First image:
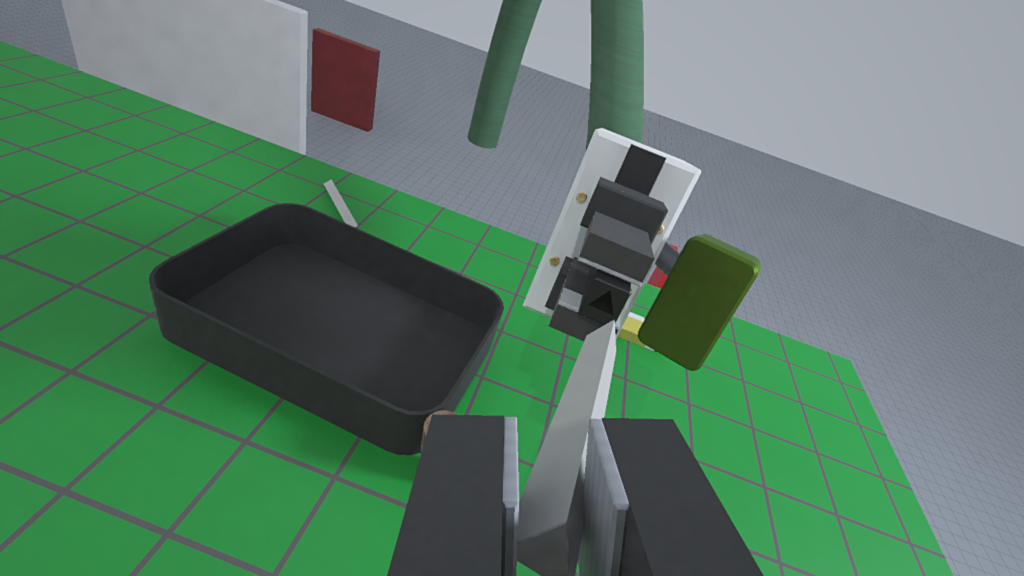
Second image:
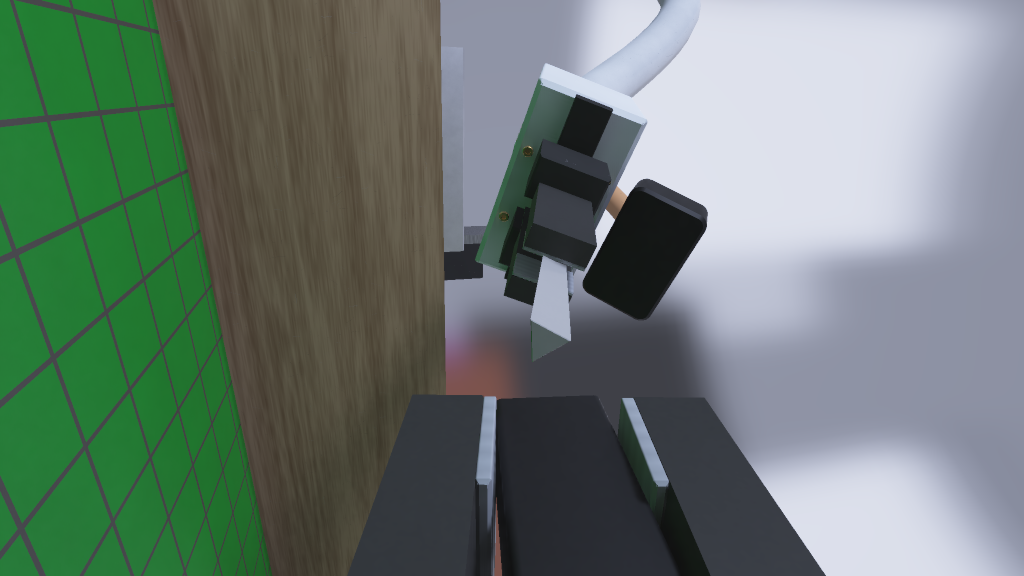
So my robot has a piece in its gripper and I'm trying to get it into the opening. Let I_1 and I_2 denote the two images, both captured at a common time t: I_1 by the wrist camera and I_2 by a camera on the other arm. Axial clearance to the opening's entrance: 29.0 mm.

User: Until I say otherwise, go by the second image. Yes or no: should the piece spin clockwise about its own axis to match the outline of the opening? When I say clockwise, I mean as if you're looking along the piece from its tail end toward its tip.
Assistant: No
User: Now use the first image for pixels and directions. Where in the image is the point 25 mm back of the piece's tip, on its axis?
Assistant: [597, 365]
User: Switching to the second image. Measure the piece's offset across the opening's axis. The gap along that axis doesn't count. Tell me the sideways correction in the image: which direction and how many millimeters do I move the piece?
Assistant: Left, 4.2 mm
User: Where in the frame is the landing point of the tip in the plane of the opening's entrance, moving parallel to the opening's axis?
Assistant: [574, 430]
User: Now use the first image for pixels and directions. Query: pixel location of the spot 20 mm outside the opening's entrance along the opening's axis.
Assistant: [599, 331]
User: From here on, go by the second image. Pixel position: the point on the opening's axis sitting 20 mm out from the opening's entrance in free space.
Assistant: [528, 367]
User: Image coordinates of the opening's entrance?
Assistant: [545, 435]
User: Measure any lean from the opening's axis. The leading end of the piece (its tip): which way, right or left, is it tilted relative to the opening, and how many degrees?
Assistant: Left, 8.5°
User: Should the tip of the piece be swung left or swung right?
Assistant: It should be swung right.
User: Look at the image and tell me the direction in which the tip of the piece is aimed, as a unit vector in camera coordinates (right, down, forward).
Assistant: [-0.10, 0.24, -0.97]
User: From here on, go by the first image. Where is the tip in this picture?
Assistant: [605, 335]
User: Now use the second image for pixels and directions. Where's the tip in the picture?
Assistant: [544, 341]
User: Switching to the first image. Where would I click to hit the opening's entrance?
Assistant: [603, 303]
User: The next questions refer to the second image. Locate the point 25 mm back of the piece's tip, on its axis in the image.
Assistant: [547, 306]
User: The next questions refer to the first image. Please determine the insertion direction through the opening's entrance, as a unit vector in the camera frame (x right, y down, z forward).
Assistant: [0.23, -0.38, 0.89]
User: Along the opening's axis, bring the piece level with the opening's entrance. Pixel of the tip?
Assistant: [611, 294]
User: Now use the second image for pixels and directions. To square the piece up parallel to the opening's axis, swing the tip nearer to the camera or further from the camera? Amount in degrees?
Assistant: Further, 8.4 degrees
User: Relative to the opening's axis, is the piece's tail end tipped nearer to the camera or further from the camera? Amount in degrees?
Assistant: Further, 8.4 degrees
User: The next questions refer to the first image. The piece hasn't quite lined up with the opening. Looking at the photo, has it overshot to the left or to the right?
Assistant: It has overshot to the right.
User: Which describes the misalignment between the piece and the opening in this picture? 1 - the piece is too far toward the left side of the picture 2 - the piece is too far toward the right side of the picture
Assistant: 2
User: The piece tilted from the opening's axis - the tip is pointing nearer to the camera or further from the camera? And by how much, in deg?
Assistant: Further, 11.7 degrees
